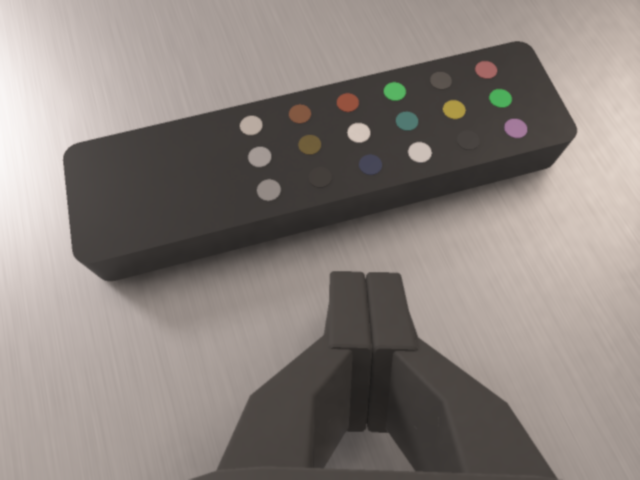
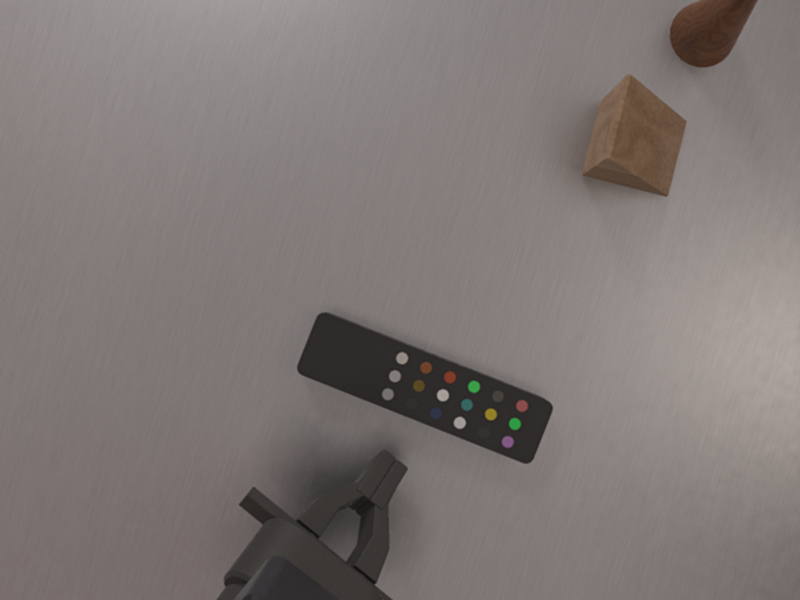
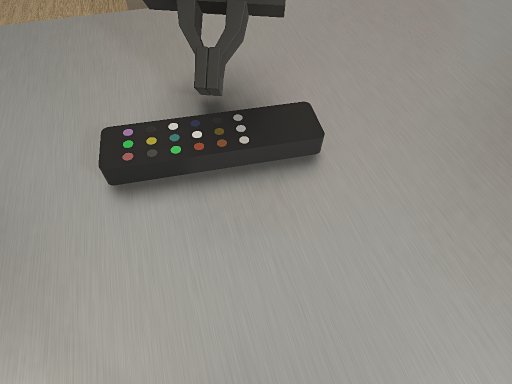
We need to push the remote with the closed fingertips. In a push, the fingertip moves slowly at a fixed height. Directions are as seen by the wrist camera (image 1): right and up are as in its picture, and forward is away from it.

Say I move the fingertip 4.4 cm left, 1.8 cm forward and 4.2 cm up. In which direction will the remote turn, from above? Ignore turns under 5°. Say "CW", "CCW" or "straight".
CW
